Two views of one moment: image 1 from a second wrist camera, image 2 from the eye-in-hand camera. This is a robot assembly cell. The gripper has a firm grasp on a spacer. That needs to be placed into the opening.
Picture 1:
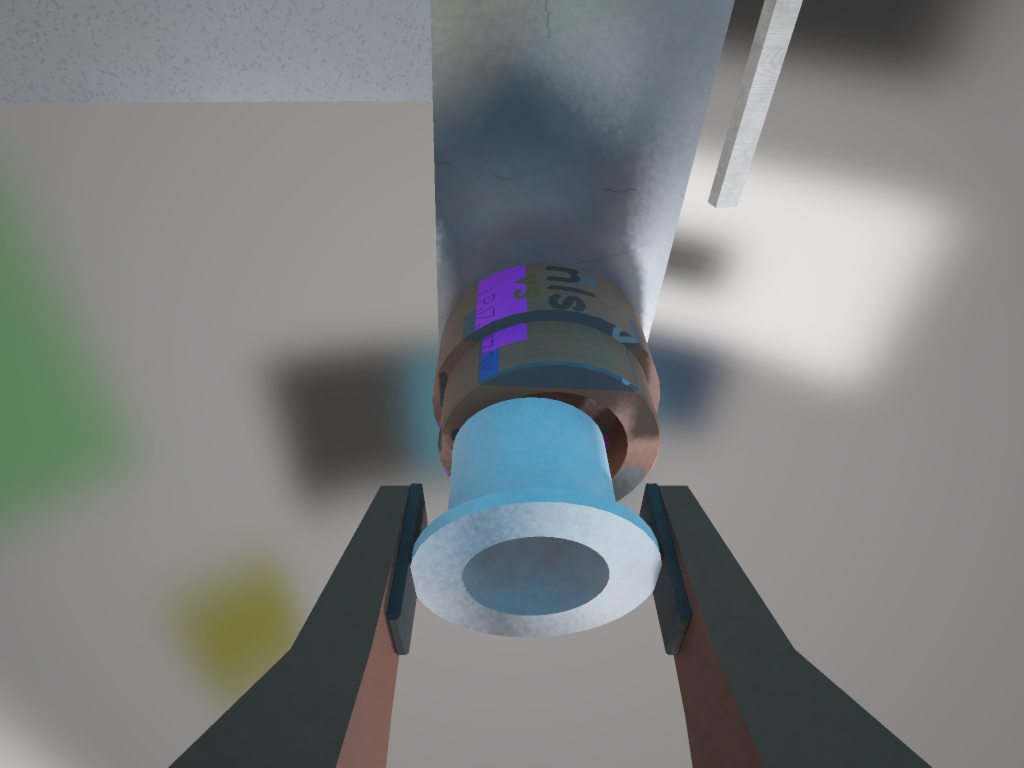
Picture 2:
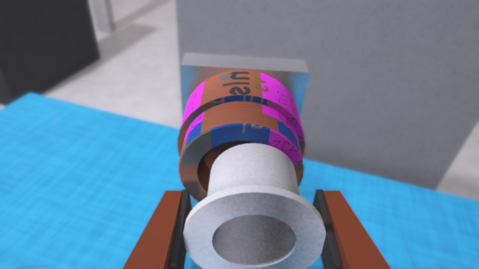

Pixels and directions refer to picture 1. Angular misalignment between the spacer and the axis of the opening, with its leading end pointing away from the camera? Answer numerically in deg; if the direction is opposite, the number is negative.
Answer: -2

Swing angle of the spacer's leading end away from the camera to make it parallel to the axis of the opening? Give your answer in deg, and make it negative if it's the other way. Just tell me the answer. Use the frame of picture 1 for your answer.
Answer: 2

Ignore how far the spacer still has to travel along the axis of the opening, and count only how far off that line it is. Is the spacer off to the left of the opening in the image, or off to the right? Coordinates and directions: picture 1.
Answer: It's off to the left.

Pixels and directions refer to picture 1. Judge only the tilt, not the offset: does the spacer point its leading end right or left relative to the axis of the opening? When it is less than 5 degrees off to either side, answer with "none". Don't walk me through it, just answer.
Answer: none
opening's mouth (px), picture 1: (549, 451)
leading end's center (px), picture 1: (528, 453)
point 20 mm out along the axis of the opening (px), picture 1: (557, 558)
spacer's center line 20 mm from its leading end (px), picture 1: (534, 564)
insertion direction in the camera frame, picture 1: [-0.01, -0.63, 0.78]
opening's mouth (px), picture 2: (241, 174)
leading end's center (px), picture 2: (252, 177)
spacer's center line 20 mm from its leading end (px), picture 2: (253, 234)
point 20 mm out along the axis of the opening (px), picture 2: (240, 233)
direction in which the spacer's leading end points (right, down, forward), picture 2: [0.02, -0.57, 0.82]
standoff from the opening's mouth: 1 mm
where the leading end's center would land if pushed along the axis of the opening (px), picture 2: (252, 175)
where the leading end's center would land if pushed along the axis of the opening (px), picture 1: (528, 450)

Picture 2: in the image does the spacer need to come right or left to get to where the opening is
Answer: left

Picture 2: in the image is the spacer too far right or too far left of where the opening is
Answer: too far right
